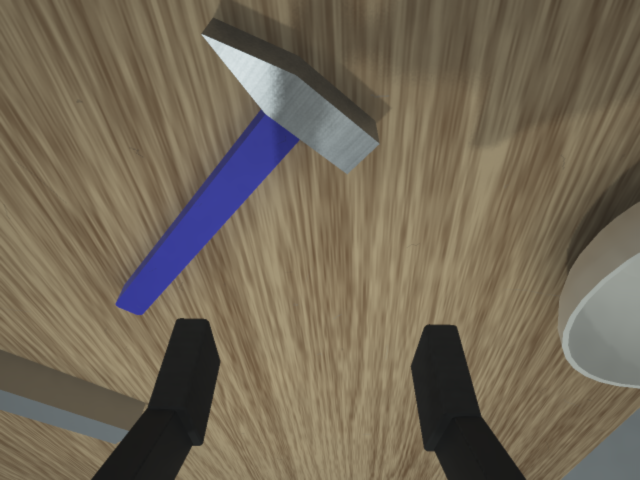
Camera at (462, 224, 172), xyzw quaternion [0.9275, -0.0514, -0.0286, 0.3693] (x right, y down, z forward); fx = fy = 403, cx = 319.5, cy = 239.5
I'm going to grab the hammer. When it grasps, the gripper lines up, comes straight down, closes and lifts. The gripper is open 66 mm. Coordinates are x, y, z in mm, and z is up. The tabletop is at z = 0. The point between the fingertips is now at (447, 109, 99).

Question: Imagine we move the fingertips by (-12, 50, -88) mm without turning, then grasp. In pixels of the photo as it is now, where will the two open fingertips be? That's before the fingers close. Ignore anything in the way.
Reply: (193, 85) and (356, 89)

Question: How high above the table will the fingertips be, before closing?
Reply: 11 mm

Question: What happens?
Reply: A finger hits the hammer on the way in.
